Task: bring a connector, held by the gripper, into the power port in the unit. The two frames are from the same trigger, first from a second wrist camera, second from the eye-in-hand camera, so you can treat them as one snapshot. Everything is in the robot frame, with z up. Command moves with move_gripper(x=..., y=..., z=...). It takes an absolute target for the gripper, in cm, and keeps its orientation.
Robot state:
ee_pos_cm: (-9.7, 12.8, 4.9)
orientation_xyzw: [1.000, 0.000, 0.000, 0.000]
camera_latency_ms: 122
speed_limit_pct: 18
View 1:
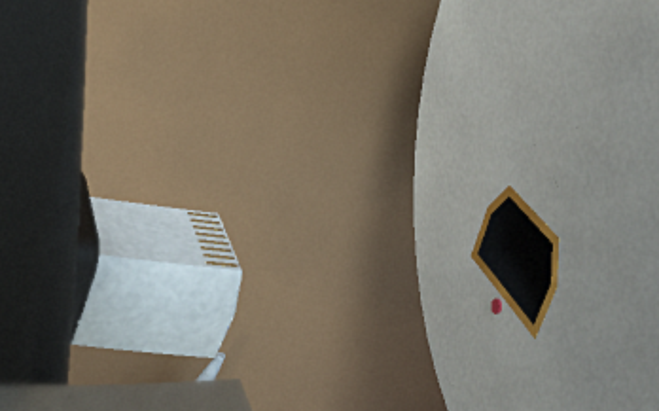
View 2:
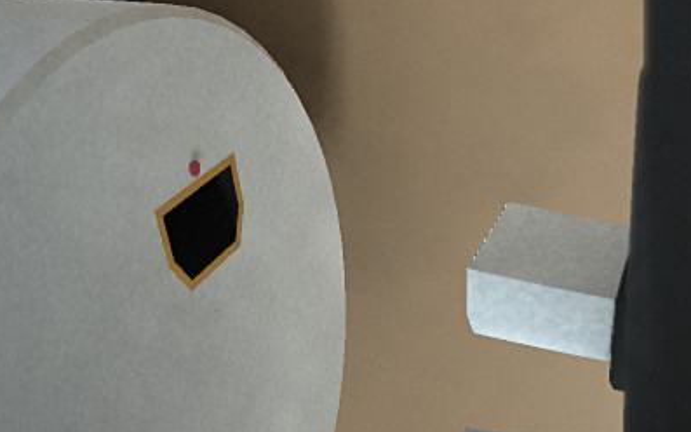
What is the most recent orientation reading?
[1.000, 0.000, 0.000, 0.000]

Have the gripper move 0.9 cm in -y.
move_gripper(x=-9.7, y=11.9, z=4.9)
